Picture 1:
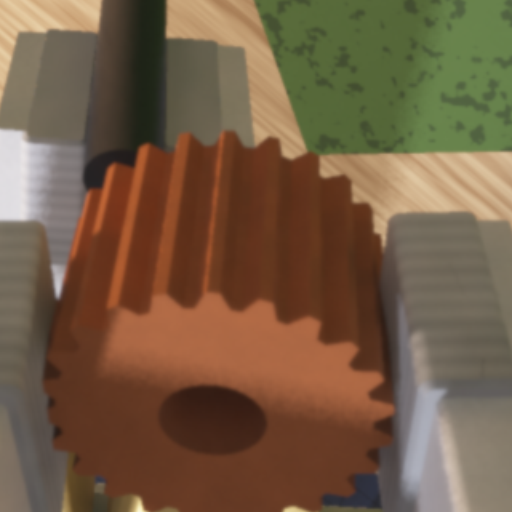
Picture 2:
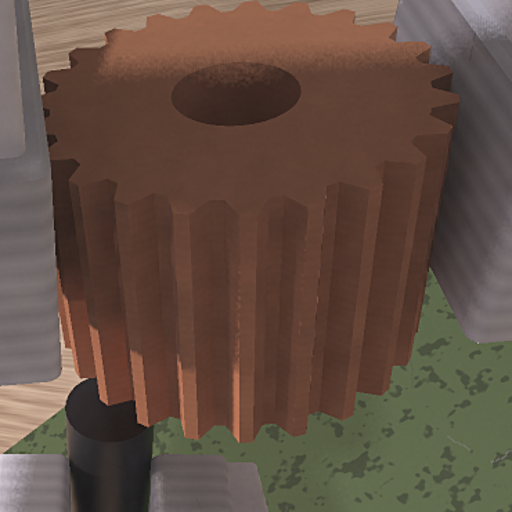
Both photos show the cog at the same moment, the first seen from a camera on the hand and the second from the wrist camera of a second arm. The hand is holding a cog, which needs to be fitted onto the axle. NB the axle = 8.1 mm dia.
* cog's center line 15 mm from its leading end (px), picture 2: [235, 152]

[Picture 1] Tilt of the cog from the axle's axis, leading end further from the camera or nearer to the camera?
further

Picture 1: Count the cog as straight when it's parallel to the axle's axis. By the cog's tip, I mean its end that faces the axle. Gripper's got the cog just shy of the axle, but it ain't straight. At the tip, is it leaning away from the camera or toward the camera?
Away
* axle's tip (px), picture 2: [110, 407]
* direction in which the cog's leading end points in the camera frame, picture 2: [0.11, 0.70, 0.71]
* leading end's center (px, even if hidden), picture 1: [227, 252]
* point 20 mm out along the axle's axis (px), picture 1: [111, 335]

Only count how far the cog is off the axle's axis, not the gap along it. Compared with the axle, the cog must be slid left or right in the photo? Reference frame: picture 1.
Left

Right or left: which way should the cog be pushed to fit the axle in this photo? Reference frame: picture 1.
It should be pushed to the left.
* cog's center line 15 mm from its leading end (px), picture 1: [216, 376]
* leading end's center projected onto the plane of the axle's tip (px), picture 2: [223, 395]
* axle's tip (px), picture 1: [122, 179]
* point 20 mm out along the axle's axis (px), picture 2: [110, 233]
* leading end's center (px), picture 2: [235, 313]
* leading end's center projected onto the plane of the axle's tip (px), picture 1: [225, 176]

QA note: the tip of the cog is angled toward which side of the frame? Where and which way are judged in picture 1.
Right

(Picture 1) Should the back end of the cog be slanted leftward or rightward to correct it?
It should be slanted rightward.

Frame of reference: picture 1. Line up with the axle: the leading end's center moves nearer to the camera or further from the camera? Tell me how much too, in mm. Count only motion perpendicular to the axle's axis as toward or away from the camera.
further, 1 mm

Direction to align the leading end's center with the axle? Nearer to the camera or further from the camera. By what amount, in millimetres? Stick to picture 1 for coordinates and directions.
further, 1 mm
